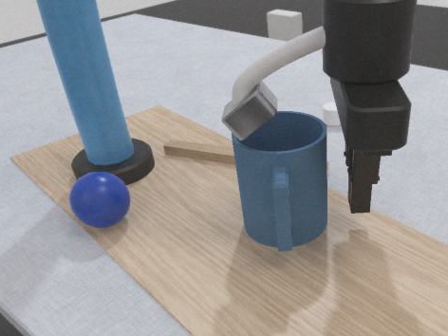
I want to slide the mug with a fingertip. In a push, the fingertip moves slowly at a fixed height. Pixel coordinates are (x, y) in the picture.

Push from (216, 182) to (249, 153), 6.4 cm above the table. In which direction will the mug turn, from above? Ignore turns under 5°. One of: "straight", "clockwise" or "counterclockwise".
clockwise
